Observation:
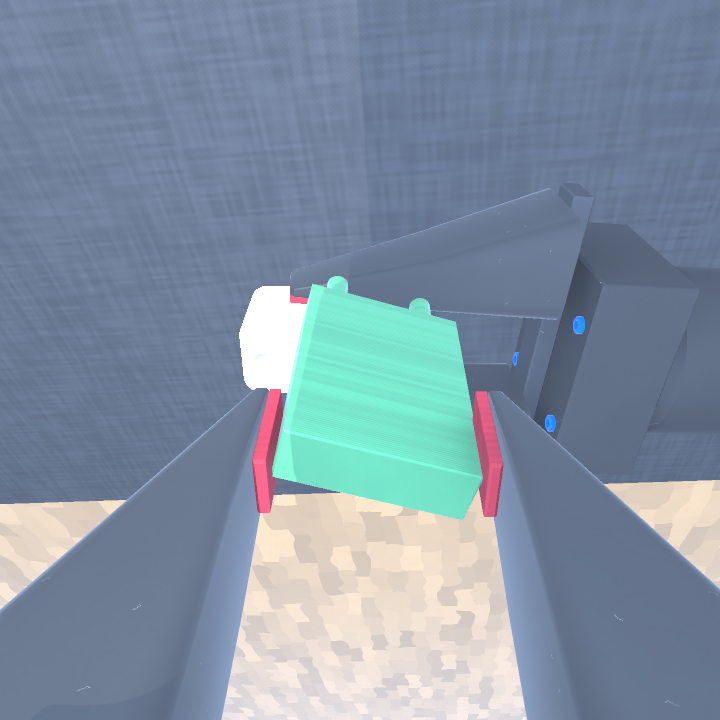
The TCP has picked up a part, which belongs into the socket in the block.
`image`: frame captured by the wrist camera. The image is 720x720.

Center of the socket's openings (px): [304, 363]
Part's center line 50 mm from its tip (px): [377, 404]
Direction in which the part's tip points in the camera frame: [0.03, -0.52, 0.85]
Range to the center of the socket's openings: 19.8 cm
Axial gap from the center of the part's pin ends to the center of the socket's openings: 1.4 mm
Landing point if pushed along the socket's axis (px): [378, 293]
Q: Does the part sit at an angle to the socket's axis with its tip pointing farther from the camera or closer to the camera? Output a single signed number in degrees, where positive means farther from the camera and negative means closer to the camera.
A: 0.0
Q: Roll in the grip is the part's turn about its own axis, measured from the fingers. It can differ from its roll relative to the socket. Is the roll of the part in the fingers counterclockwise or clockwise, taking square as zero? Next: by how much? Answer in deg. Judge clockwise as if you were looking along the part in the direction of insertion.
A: Clockwise, 15.9 deg
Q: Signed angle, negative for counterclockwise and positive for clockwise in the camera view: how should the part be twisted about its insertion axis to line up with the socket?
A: -15.9°
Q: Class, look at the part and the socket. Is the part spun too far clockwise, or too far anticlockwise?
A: clockwise
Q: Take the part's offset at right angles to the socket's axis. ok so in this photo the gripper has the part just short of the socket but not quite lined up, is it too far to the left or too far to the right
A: too far to the right
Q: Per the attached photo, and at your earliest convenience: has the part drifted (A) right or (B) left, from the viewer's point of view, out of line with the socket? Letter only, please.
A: A
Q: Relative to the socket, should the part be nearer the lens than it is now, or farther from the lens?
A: Farther
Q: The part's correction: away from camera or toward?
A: Away from the camera.
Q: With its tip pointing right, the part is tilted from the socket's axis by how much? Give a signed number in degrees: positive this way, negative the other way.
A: 0.0
